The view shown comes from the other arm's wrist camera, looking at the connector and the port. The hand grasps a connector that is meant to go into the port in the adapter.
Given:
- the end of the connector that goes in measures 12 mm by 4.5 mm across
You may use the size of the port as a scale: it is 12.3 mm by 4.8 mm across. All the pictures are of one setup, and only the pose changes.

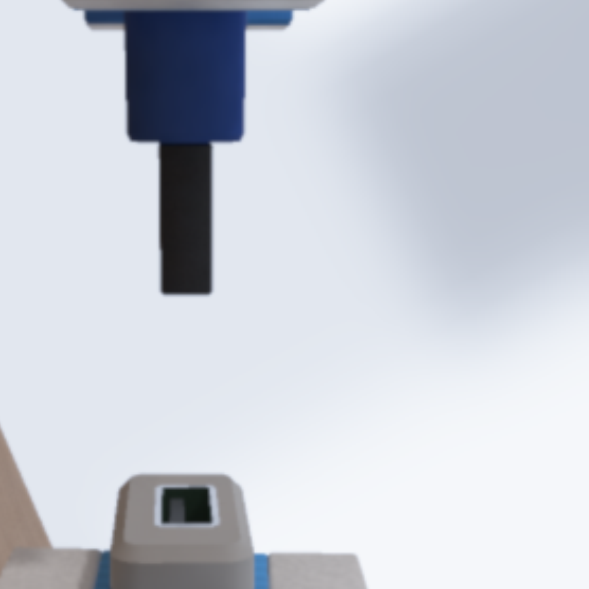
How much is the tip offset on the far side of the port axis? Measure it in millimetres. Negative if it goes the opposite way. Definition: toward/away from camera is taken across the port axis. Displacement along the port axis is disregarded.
0.0

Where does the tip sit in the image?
(185, 286)

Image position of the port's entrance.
(186, 505)

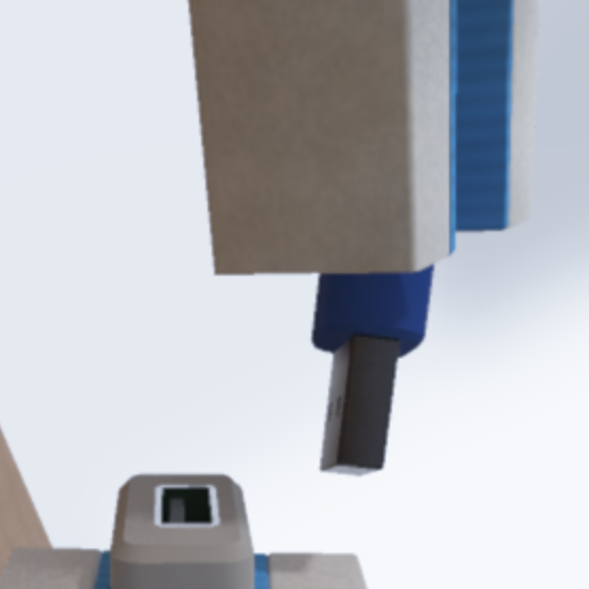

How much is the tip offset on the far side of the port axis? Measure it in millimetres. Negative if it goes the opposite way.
+2.8

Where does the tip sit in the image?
(349, 471)

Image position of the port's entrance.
(186, 505)

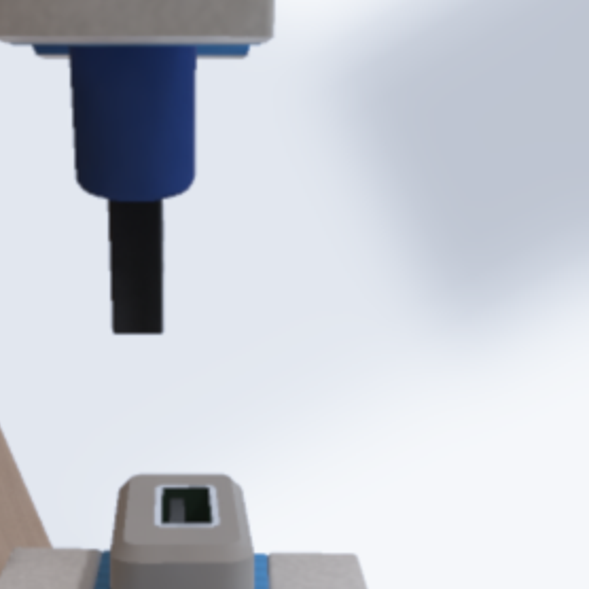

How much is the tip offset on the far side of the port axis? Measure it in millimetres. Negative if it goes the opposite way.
+0.3

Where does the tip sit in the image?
(139, 307)

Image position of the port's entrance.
(186, 505)

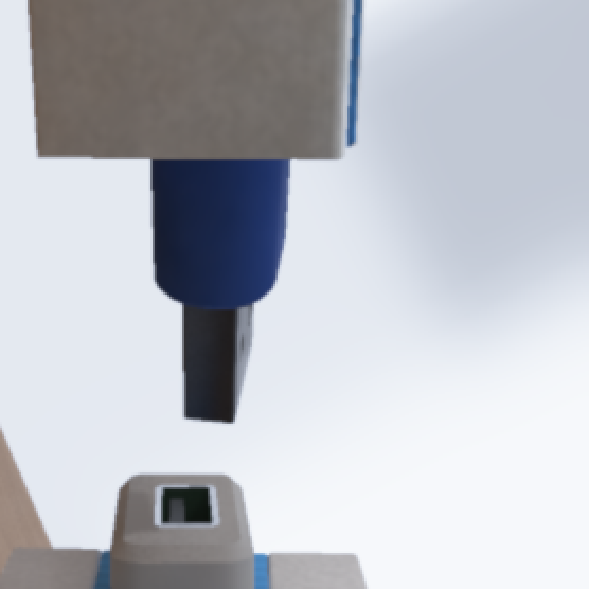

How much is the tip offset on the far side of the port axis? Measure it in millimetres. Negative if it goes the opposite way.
-4.5

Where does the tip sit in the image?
(218, 381)

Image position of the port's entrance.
(186, 505)

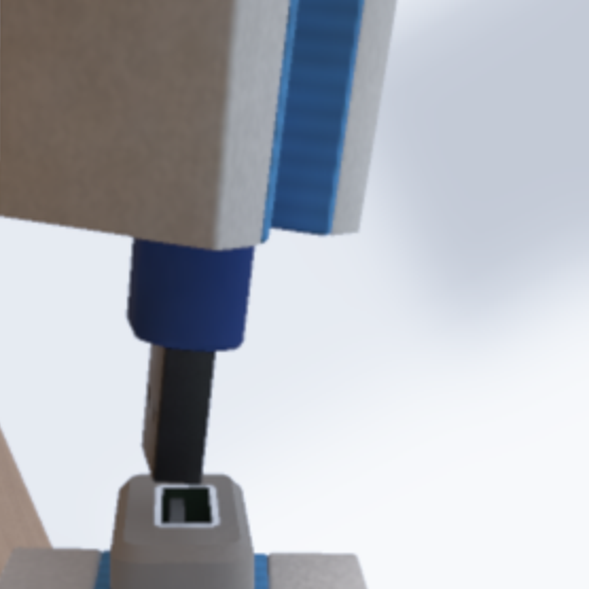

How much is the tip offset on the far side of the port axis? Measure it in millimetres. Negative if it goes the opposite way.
-2.6

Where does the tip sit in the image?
(170, 466)

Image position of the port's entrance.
(186, 505)

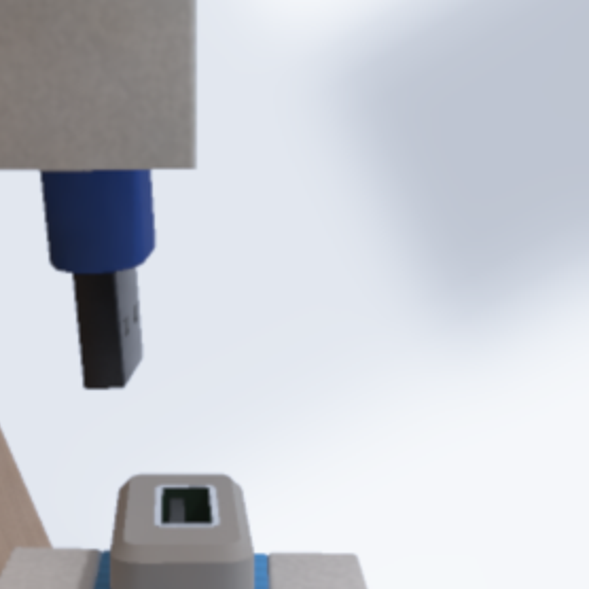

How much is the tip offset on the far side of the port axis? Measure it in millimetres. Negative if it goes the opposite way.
+19.5

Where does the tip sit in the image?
(114, 374)

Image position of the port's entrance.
(186, 505)

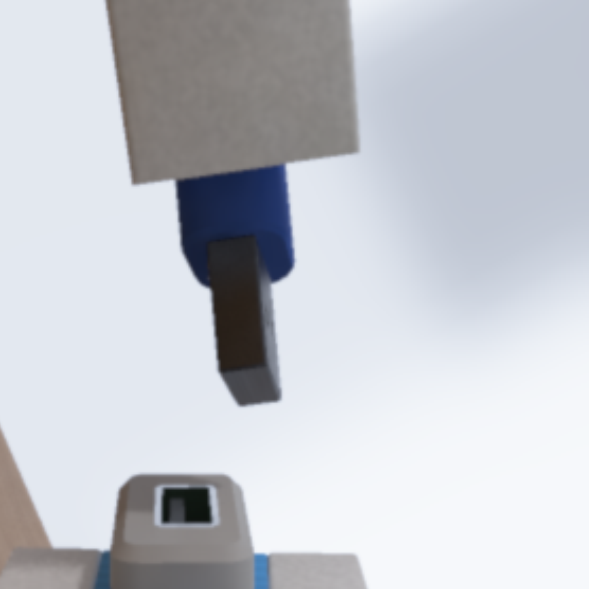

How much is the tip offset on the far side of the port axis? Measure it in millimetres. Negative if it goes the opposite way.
-0.4

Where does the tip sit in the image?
(251, 388)

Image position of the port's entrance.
(186, 505)

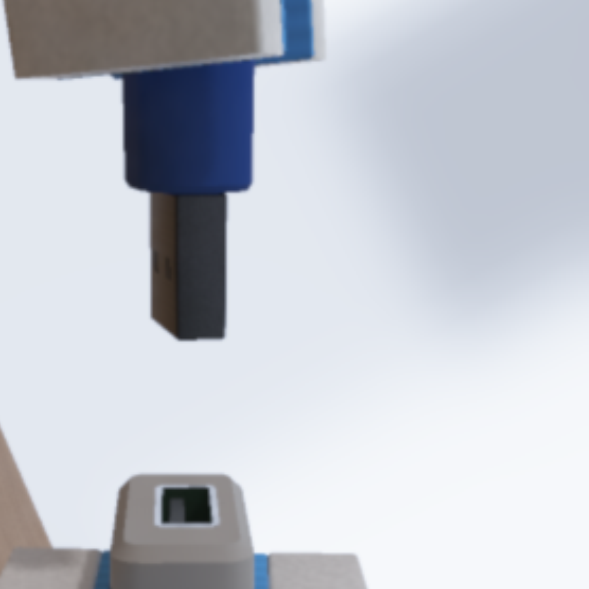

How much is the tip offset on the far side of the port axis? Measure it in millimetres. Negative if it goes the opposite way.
0.0

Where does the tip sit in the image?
(186, 329)

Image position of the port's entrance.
(186, 505)
